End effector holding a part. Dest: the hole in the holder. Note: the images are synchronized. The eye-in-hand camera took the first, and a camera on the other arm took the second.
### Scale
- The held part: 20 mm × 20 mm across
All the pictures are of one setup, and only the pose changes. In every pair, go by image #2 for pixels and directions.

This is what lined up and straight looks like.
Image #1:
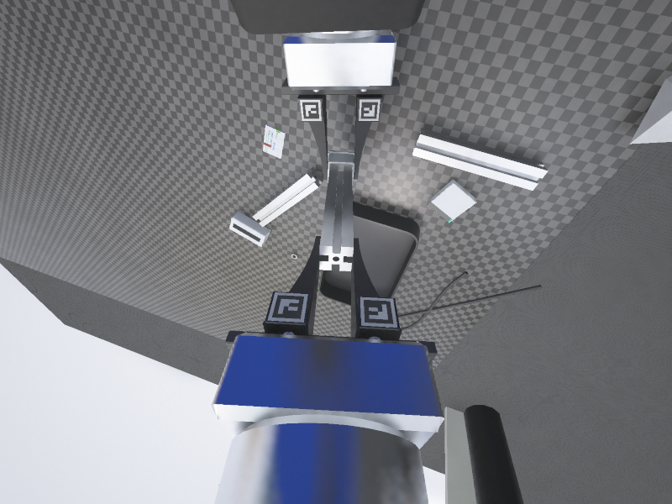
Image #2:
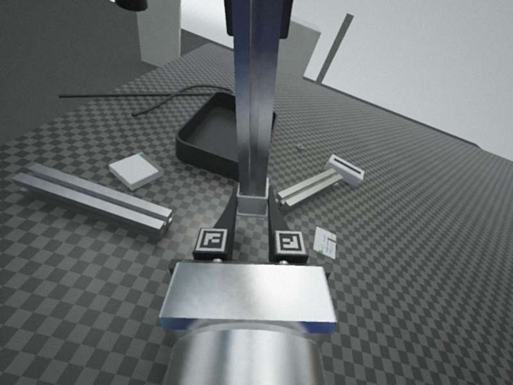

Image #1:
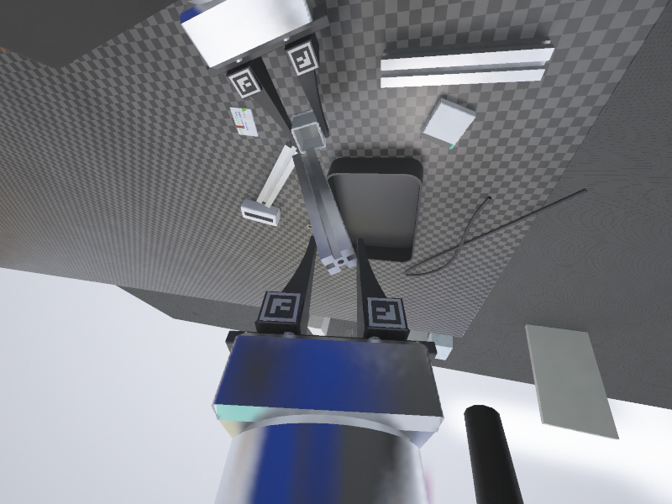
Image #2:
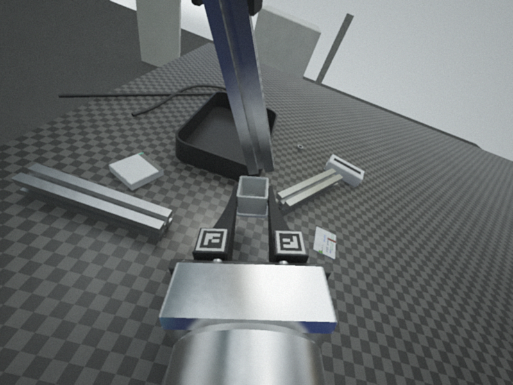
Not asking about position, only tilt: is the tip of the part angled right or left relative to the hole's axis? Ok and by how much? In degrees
Right, 13 degrees

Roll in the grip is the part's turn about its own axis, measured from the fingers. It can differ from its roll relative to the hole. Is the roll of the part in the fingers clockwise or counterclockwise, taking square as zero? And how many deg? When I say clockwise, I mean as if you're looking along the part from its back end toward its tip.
Counterclockwise, 20 degrees

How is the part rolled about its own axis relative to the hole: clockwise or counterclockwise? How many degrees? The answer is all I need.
Counterclockwise, 2 degrees

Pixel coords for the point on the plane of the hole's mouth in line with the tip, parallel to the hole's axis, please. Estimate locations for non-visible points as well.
x=261, y=176

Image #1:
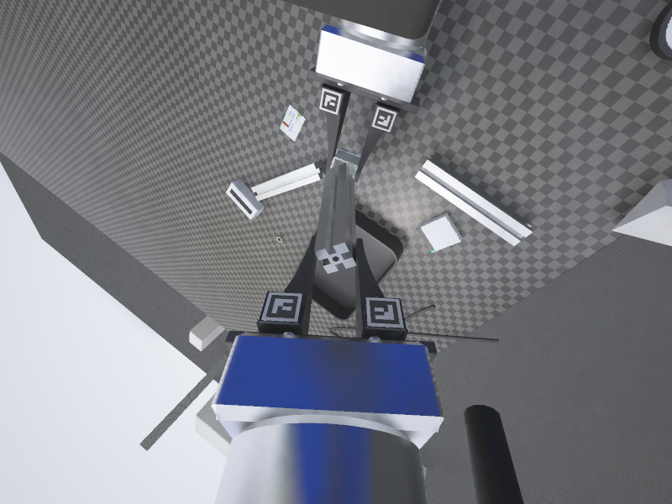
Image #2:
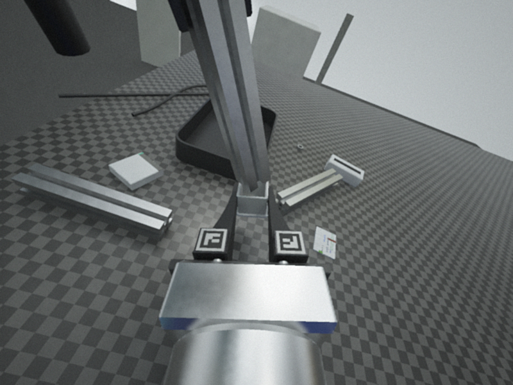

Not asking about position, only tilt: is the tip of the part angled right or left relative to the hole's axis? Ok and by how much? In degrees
Right, 11 degrees

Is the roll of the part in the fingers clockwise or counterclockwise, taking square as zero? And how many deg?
Counterclockwise, 26 degrees

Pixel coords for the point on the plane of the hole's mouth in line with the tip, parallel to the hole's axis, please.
x=253, y=186

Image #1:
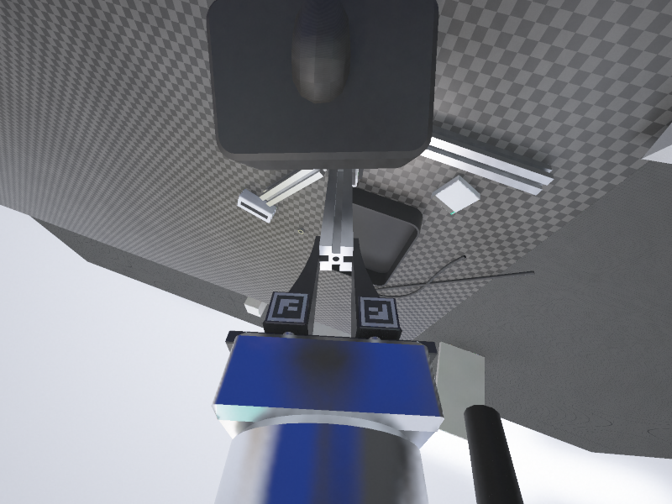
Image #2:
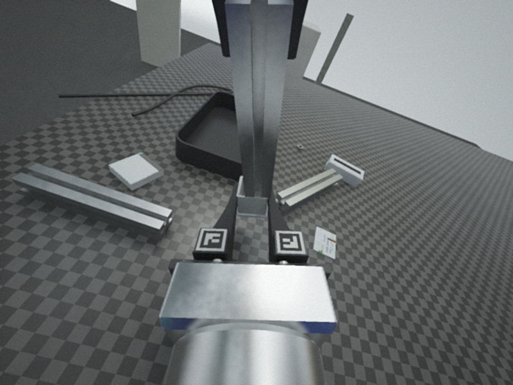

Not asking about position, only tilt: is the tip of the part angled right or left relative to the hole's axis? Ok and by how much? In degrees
Right, 2 degrees

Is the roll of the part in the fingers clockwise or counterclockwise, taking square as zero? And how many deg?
Counterclockwise, 1 degree

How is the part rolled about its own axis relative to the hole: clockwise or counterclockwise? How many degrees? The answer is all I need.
Counterclockwise, 1 degree

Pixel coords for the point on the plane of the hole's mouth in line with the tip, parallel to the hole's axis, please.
x=258, y=188

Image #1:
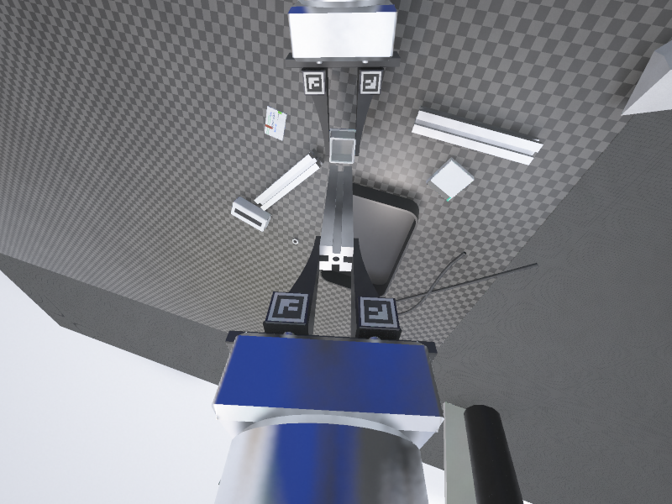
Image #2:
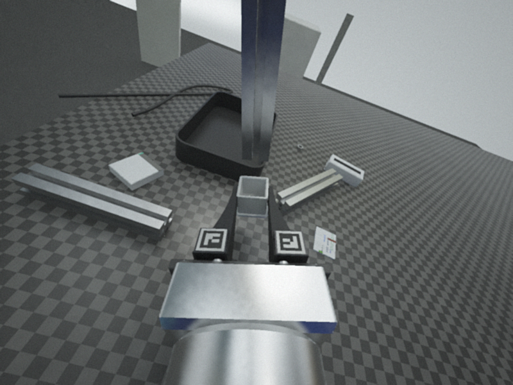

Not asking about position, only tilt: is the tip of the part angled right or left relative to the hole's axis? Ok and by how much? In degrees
Left, 1 degree

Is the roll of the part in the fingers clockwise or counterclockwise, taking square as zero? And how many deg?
0 degrees

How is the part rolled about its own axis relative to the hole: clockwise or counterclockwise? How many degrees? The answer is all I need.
0 degrees

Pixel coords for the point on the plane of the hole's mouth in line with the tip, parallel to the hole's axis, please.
x=255, y=174
